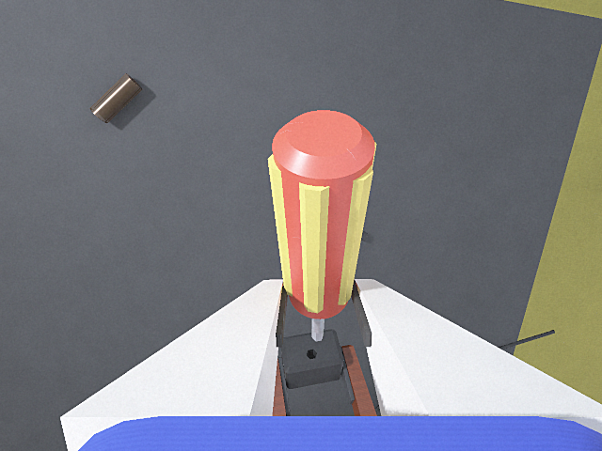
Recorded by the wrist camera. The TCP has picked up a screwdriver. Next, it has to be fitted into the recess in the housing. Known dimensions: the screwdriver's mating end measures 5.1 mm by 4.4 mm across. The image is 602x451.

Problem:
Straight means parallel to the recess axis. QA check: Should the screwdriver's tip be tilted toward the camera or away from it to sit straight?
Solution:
The tip should be tilted 6° toward the camera.
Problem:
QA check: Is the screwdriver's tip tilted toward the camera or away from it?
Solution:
The tip is tilted 6° away from the camera.
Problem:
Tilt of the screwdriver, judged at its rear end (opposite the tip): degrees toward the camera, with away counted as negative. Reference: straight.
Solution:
6°
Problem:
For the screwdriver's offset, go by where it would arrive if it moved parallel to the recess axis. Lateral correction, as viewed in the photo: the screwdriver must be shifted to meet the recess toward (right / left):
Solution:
Left
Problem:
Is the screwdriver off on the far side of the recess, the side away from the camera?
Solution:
No
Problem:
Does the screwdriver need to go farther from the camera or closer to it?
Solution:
Farther from the camera, by 3 mm.
